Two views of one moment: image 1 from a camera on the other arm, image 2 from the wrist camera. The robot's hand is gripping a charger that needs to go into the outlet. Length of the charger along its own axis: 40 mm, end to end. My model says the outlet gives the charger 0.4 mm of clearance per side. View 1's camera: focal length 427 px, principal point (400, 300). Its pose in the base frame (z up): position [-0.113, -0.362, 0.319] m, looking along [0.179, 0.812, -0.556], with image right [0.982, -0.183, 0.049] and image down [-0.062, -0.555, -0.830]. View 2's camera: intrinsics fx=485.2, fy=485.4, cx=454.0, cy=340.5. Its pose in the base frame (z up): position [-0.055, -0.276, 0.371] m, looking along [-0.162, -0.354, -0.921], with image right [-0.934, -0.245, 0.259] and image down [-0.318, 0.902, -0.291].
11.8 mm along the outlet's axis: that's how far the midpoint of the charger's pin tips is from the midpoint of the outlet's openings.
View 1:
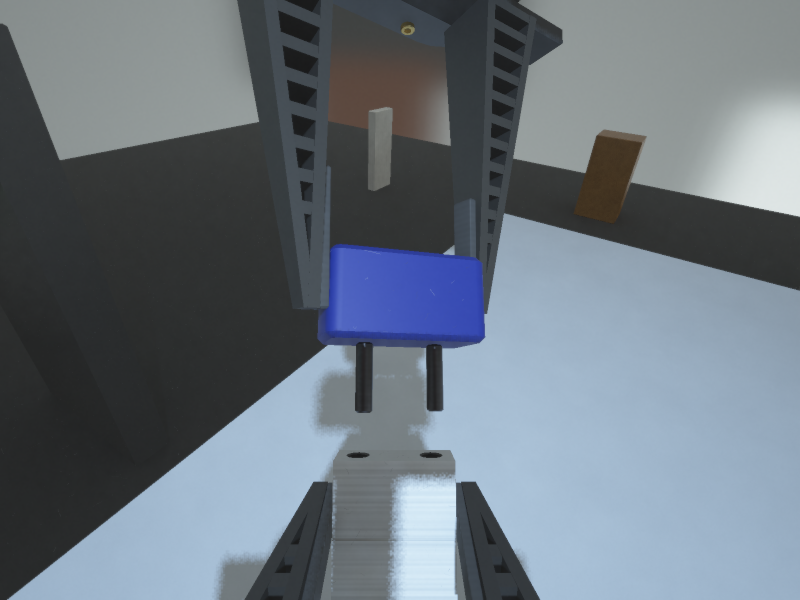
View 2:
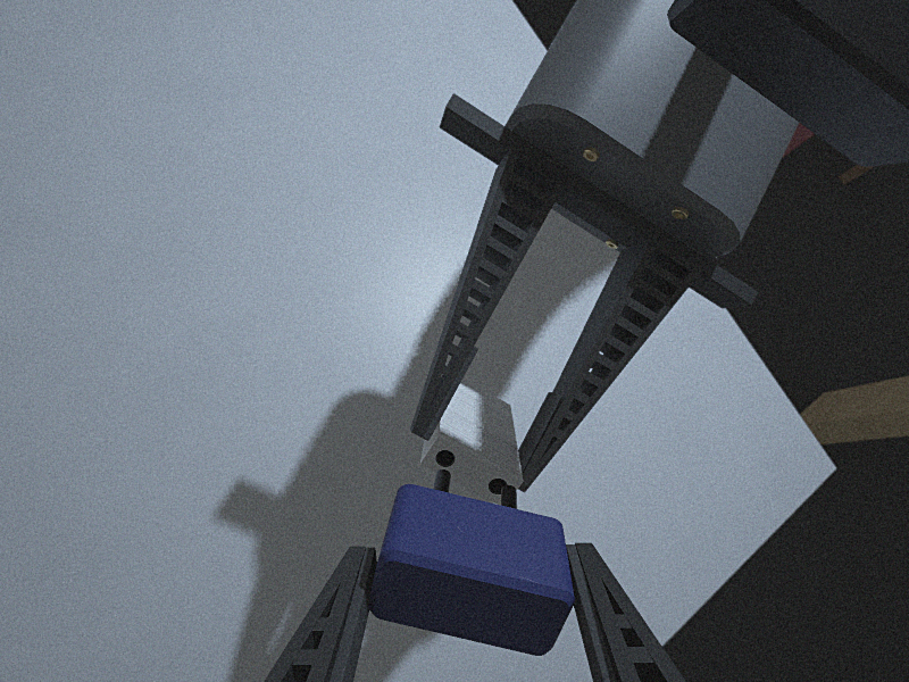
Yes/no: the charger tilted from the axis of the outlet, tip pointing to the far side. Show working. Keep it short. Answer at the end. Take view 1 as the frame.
If it were straight, the charger would be seen about 81° from end-on
It's seen about 87° from end-on
Its tail end leans 87 - 81 = 6° to the far side, so its tip points to the near side
Answer: No

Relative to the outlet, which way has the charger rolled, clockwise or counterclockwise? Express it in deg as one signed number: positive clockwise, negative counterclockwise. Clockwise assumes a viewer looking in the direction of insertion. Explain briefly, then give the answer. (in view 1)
Across its tip, its midline runs from (355, 412) to (442, 411)
Matched to the outlet, that would run from (354, 412) to (446, 411)
So it's rolled about 17° counterclockwise
Answer: -17

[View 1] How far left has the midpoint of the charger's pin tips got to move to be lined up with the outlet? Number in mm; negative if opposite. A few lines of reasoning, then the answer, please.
Tip at (400, 411), outlet at (394, 455)
Gap along the axis ≈ 11.8 mm
Pushed straight in, it lands at (400, 460)
Its miss has a component of 5.8 px right
Scale that way ≈ 3.91 px/mm
Offset = 5.8 / 3.91 = 1.5 mm
Answer: 1.5

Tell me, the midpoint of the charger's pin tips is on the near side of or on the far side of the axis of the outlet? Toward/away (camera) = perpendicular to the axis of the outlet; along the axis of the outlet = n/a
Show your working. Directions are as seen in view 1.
View 1: tip at (400, 411), outlet at (394, 455)
View 2: tip at (476, 482), outlet at (471, 472)
Let g be the gap along the axis, d the offset away from view 1's camera, and s the offset to the right in view 1
s ≈ 1.5 mm
In view 1 it looks 10.3 mm out along the axis: 0.97 g + 0.24 d = 10.3
In view 2 it looks 2.6 mm out along the axis: 0.56 g + 0.71 d - 0.43 s = 2.6
Solving: g = 11.8 mm, d = -4.7 mm
Answer: Near side

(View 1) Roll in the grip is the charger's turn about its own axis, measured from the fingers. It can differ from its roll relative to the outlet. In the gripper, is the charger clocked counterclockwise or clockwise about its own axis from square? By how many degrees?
15° clockwise

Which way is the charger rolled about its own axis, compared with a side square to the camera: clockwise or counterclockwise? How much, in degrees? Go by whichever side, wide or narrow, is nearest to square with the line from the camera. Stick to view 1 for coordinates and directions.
17° counterclockwise
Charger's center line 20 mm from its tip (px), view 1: (400, 333)
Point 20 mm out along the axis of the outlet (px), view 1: (394, 377)
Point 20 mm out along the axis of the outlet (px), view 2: (471, 515)
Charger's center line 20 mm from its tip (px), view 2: (472, 536)
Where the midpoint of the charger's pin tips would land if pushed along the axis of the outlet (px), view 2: (475, 459)
